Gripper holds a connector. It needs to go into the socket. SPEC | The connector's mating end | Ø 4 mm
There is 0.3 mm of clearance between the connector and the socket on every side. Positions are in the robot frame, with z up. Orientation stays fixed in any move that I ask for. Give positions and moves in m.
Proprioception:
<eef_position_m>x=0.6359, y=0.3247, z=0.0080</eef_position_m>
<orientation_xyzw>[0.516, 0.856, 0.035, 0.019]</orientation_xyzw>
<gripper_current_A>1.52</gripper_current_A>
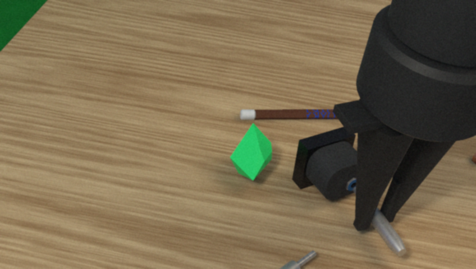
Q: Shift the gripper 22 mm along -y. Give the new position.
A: x=0.6359, y=0.3027, z=0.0080
